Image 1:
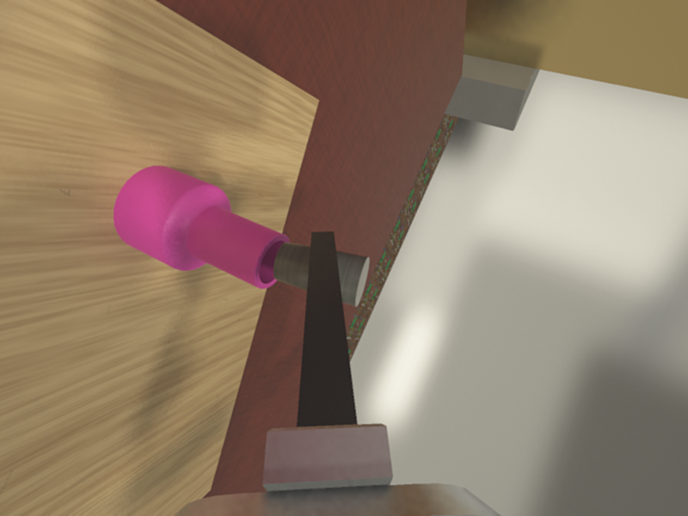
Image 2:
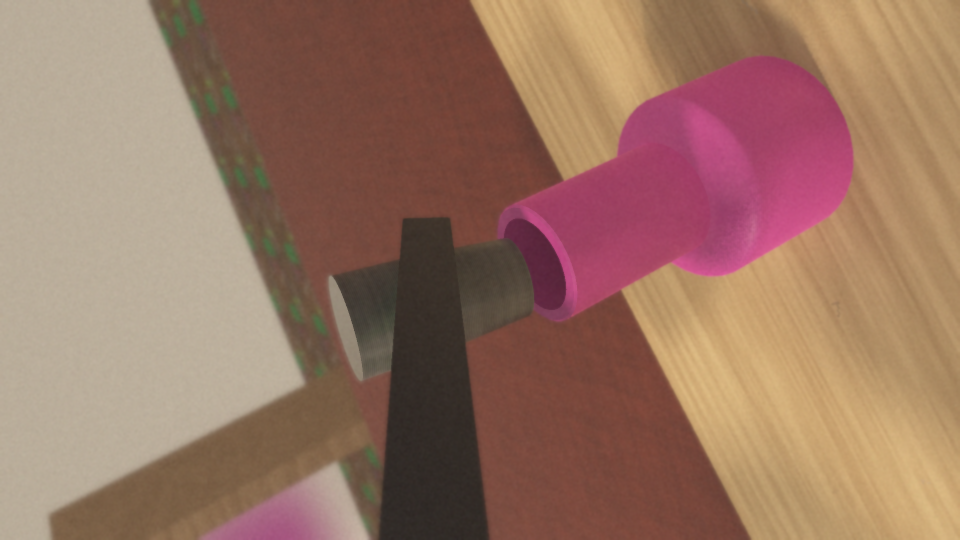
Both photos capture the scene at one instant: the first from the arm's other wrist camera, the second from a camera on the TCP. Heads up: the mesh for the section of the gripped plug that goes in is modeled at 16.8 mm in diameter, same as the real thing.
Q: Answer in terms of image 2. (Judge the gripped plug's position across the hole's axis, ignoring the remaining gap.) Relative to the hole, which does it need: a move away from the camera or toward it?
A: toward
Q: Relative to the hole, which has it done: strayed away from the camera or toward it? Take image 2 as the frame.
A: away
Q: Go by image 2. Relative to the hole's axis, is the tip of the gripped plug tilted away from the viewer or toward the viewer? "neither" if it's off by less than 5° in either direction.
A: toward
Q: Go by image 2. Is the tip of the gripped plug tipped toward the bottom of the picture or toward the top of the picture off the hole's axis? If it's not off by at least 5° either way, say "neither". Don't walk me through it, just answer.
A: down
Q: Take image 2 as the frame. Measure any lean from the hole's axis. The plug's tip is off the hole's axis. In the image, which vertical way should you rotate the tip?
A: Up
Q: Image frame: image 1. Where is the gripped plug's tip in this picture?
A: [281, 261]
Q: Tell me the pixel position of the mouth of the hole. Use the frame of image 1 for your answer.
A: [273, 262]
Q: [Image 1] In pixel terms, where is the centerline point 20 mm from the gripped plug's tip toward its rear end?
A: [334, 274]
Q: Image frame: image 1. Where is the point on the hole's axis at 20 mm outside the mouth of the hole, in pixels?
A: [320, 283]
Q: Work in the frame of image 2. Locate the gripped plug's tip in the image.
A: [515, 277]
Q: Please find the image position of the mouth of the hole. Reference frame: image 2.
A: [533, 264]
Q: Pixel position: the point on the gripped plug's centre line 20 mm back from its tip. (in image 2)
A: [406, 310]
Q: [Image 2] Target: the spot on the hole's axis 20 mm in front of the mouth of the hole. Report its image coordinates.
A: [436, 313]
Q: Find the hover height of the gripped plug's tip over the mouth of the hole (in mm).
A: 3.3
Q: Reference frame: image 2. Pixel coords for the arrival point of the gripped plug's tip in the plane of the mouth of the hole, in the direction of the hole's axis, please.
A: [530, 269]
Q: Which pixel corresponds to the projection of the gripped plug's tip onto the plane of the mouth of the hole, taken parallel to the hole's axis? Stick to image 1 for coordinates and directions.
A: [274, 257]
